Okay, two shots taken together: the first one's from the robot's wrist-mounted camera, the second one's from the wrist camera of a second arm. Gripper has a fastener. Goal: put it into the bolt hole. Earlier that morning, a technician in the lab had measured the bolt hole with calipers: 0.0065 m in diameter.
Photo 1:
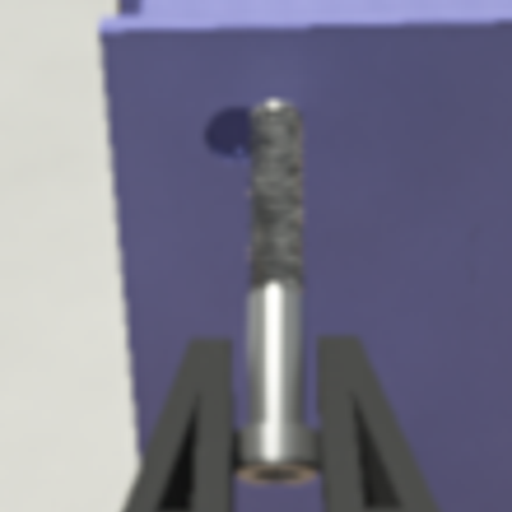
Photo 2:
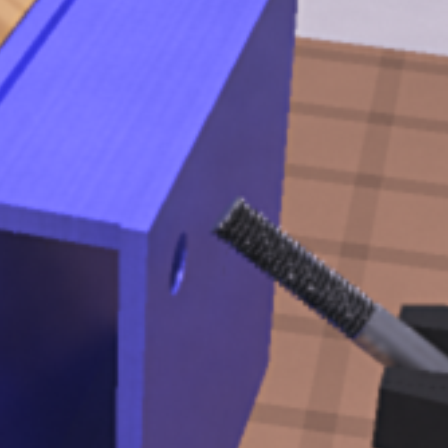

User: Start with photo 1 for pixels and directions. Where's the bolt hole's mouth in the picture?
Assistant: (238, 135)
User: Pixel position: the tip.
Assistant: (276, 113)
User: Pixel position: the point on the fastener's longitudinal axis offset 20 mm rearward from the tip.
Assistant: (276, 313)
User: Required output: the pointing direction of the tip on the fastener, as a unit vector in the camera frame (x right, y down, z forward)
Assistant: [0.01, -0.91, 0.40]
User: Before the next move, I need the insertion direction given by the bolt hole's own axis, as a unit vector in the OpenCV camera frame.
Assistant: [0.00, -0.55, 0.83]
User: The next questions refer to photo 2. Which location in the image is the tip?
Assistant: (223, 214)
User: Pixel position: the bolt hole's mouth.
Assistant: (178, 263)
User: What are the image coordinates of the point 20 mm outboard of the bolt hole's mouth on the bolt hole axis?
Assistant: (371, 297)
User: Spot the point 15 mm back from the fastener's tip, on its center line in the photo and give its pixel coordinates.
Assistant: (338, 302)
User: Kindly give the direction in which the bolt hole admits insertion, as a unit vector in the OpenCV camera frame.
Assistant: [-0.98, -0.18, 0.12]
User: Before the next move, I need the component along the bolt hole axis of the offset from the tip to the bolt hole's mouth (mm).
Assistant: 3.6
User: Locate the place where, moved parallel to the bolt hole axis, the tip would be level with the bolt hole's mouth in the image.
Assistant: (189, 208)
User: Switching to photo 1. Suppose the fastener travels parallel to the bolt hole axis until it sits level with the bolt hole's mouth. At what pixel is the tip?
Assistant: (275, 95)
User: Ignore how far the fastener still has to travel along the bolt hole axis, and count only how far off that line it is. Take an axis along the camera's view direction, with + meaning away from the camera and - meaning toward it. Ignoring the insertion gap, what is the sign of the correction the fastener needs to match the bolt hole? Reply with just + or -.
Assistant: +
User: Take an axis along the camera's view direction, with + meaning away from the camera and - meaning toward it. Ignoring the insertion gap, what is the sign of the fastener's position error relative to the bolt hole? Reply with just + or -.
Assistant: -
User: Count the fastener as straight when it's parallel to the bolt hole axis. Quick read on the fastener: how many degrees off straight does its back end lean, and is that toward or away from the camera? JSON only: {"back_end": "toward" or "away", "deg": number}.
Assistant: {"back_end": "away", "deg": 33}
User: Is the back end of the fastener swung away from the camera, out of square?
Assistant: Yes
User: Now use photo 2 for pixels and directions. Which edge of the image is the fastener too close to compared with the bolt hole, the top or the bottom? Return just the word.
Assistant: top
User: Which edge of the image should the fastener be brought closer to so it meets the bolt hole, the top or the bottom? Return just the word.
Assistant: bottom
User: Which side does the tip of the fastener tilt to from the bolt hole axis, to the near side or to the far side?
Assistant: Near side
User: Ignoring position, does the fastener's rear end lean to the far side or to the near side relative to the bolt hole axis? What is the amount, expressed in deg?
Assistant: 19° to the far side
